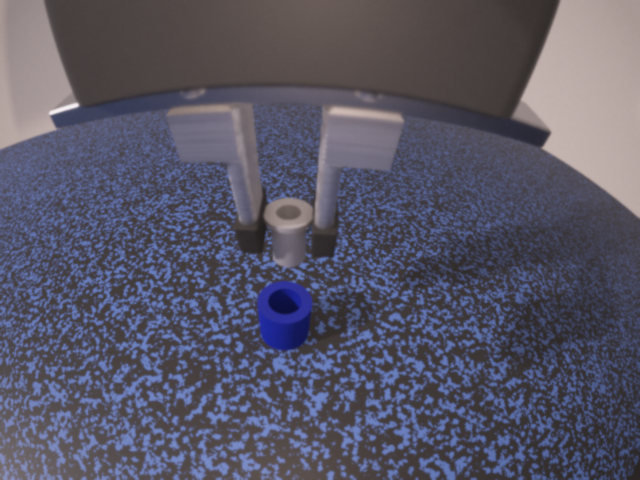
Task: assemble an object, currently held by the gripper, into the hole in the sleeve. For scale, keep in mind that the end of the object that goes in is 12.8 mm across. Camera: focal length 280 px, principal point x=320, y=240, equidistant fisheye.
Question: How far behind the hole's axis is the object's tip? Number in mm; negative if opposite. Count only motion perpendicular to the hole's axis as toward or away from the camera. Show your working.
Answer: Bottom at x=289, y=255, hole at x=284, y=301
Gap along the axis ≈ 24.4 mm
Pushed straight in, it lands at x=287, y=295
Its miss has a component of 5.5 px away from the viewer
Scale that way ≈ 1.71 px/mm
Offset = 5.5 / 1.71 = 3.2 mm
=> +3.2

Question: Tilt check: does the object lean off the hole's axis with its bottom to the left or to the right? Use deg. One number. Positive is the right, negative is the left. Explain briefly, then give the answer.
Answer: Bottom at x=289, y=255
20 mm back along its center line: x=288, y=214
If it were straight, that would be at x=291, y=211
The difference has a component of 2.4 px to the left
At about 2.9 px/mm, that's 2.4 / 2.9 = 0.8 mm
Its tail end leans asin(0.8 / 20) = 2° that way, so its bottom points to the right
=> +2

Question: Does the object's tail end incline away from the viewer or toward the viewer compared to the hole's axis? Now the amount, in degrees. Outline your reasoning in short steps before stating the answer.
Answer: Bottom at x=289, y=255
20 mm back along its center line: x=288, y=214
If it were straight, that would be at x=291, y=211
The difference has a component of 2.4 px toward the viewer
At about 1.57 px/mm, that's 2.4 / 1.57 = 1.5 mm
Its tail end leans asin(1.5 / 20) = 4° that way, so its bottom points away from the viewer
=> 4° toward

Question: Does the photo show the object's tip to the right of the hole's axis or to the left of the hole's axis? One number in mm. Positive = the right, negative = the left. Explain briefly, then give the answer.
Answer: Bottom at x=289, y=255, hole at x=284, y=301
Gap along the axis ≈ 24.4 mm
Pushed straight in, it lands at x=287, y=295
Its miss has a component of 2.8 px to the right
Scale that way ≈ 2.24 px/mm
Offset = 2.8 / 2.24 = 1.2 mm
=> +1.2
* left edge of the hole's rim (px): x=268, y=300
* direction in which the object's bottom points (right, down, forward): [-0.06, 0.74, 0.67]
